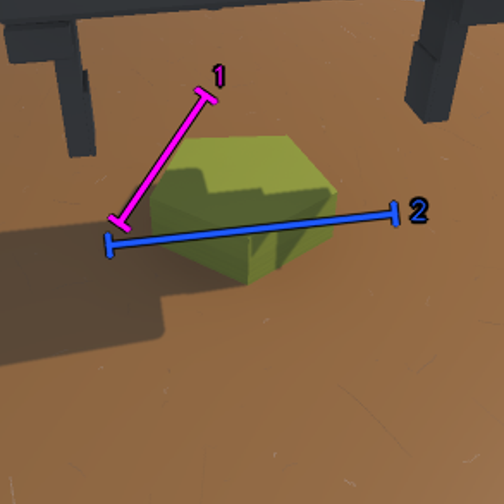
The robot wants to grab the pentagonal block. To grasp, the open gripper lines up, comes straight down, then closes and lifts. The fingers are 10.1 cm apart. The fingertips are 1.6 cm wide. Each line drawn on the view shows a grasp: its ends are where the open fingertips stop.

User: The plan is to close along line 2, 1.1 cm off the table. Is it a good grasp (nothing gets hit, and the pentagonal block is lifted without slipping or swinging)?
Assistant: Yes.
